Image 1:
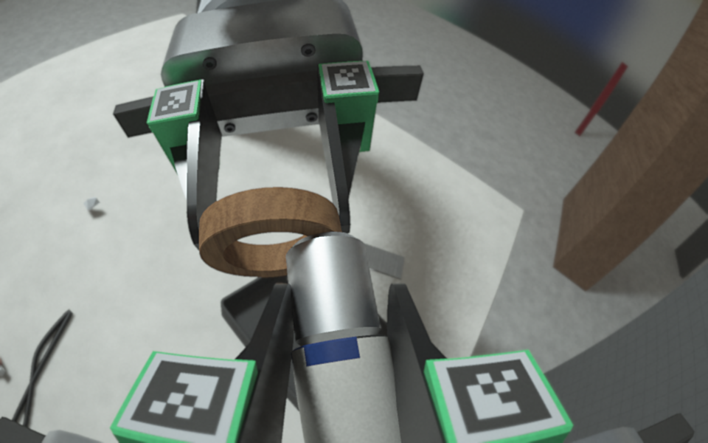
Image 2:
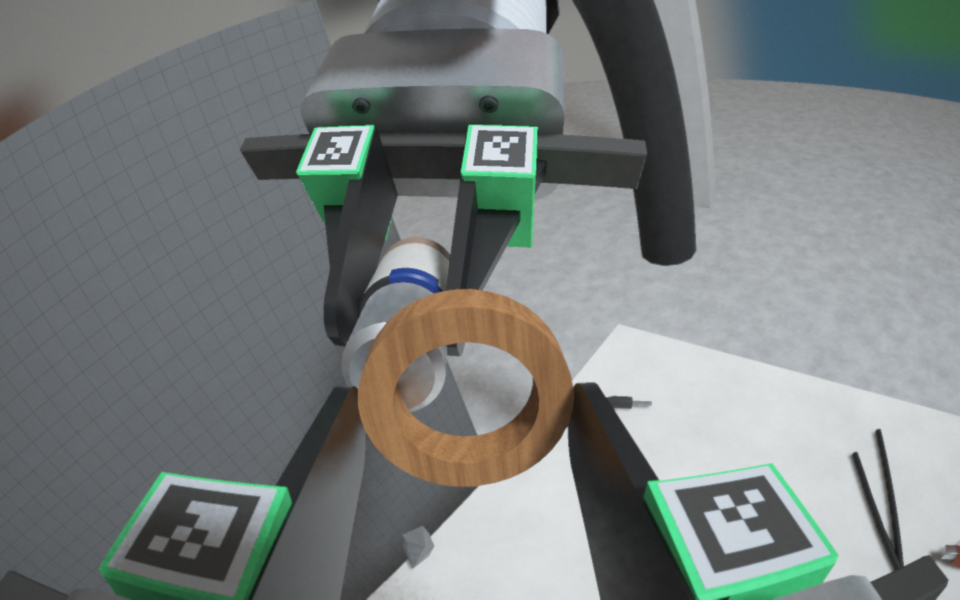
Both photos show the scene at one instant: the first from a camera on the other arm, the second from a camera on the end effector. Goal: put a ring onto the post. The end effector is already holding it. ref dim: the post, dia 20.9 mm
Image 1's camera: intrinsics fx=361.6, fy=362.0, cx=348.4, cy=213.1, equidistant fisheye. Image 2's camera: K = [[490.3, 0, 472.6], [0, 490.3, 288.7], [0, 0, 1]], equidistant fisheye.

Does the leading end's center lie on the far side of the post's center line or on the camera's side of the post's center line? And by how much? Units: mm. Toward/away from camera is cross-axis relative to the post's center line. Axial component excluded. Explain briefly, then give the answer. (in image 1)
Image 1: leading end at [271, 253], post at [324, 245]
Image 2: leading end at [465, 382], post at [391, 375]
Let g be the gap along the axis, d the offset away from image 1's camera, and s the offset to the right in image 1
s ≈ -14.2 mm
In image 1 it looks -0.1 mm out along the axis: 0.92 g - 0.38 d - 0.03 s = -0.1
In image 2 it looks -2.0 mm out along the axis: 0.52 g + 0.81 d + 0.28 s = -2.0
Solving: g = 0.3 mm, d = 2.2 mm
Final answer: far side, 2.2 mm
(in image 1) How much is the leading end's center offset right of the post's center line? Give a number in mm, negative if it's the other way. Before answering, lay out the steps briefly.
Leading end at [271, 253], post at [324, 245]
Gap along the axis ≈ 0.3 mm
Pushed straight on, it lands at [271, 254]
Its miss has a component of 53.5 px left
Scale that way ≈ 3.77 px/mm
Offset = 53.5 / 3.77 = 14.2 mm
Final answer: -14.2
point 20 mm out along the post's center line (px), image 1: [315, 182]
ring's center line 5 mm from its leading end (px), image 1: [270, 236]
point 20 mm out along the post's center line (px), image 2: [376, 438]
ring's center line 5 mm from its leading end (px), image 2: [465, 396]
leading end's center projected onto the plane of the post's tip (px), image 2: [465, 382]
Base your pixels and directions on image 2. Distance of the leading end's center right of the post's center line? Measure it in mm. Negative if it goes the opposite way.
14.4
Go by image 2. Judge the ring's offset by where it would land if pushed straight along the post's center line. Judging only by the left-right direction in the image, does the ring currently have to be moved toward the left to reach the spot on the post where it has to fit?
Yes
